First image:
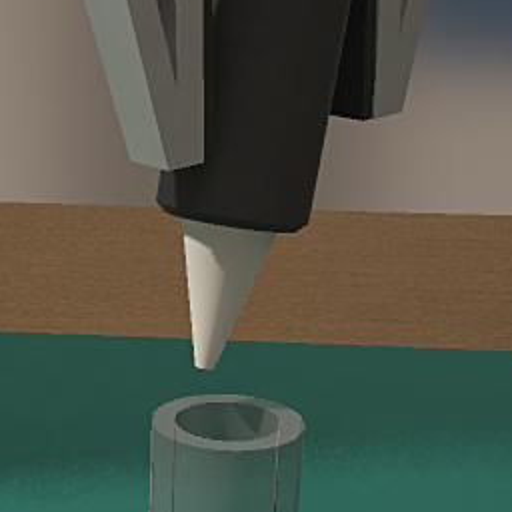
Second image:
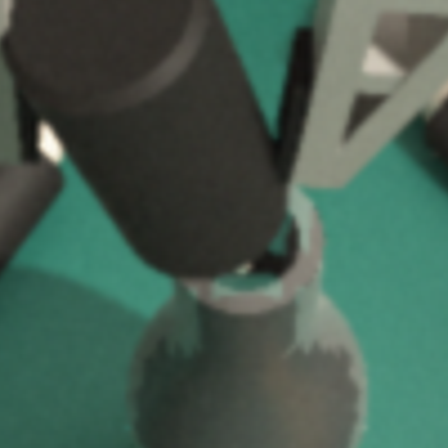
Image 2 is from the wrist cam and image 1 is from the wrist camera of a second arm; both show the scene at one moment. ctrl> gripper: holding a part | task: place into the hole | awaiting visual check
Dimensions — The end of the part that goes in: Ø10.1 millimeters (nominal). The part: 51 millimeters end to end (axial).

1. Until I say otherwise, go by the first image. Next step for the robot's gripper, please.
Tilt the part's top 7.3° left and 8.0° towards the camera, pivoting on its tip. Move the part 0.0027 m right and 0.0037 m towards the camera. Then guide it straight in.
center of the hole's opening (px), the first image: [227, 420]
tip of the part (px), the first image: [204, 367]
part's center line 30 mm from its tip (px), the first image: [254, 80]
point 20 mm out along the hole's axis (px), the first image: [236, 235]
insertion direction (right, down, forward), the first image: [0.00, 0.93, 0.37]
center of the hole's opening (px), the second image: [246, 240]
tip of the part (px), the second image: [239, 264]
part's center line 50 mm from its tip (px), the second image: [103, 16]
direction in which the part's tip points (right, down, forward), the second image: [0.36, 0.43, 0.83]
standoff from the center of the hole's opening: 0.0046 m
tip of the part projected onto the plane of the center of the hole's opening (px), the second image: [239, 281]
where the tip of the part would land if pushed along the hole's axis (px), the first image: [203, 407]
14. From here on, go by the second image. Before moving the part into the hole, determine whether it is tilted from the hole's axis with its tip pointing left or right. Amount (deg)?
right, 10.8°
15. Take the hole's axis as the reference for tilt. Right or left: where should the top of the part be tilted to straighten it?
right
